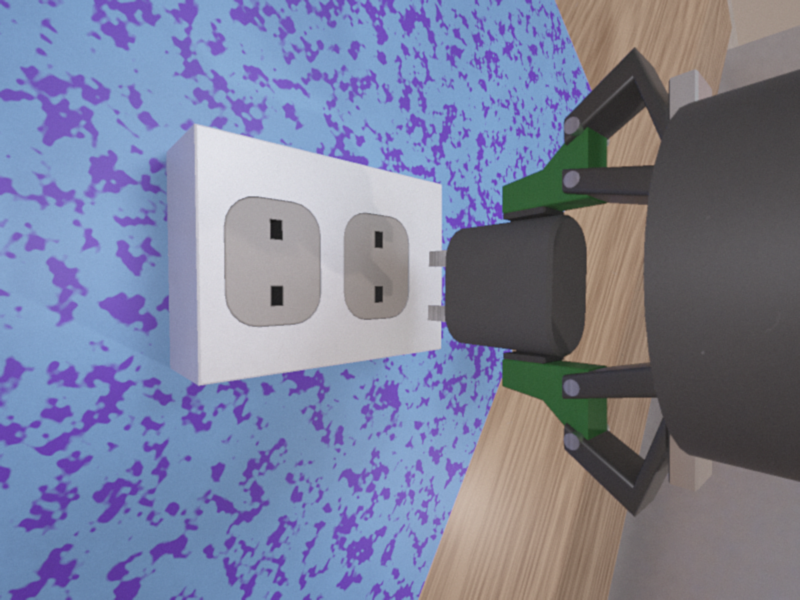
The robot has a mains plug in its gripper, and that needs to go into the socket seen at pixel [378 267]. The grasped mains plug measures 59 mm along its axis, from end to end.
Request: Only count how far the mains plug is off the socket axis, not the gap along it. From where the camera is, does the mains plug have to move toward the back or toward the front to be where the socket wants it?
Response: front

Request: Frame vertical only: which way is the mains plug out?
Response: Toward the bottom

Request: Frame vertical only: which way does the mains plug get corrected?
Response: Toward the top
